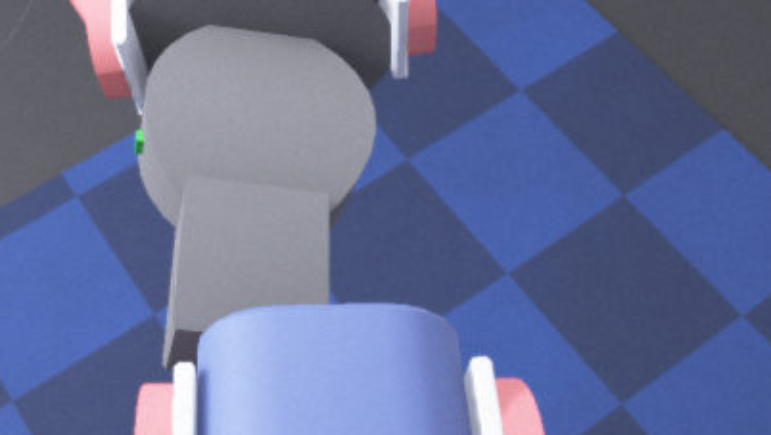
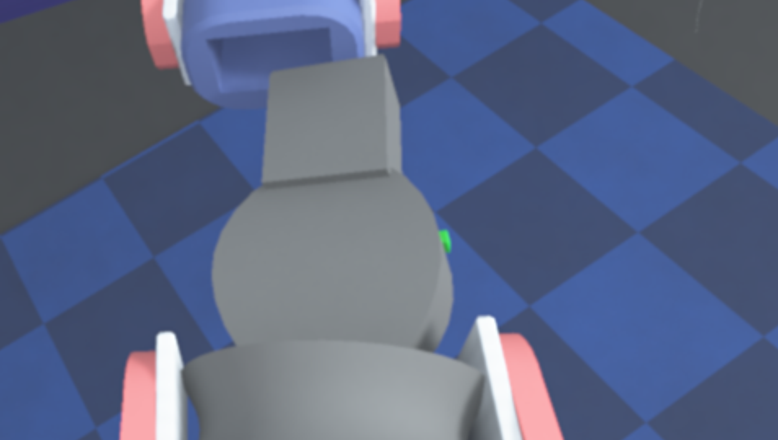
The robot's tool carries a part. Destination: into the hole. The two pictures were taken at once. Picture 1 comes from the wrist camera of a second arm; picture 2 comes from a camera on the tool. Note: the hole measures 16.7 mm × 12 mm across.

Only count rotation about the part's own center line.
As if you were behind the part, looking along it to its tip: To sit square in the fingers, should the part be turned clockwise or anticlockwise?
clockwise
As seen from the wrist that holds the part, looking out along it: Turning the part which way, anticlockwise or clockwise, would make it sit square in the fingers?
clockwise
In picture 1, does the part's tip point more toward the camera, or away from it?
toward
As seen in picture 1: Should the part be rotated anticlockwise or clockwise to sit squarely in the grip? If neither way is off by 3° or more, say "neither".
anticlockwise
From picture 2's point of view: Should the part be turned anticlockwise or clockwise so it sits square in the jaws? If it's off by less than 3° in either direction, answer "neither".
clockwise
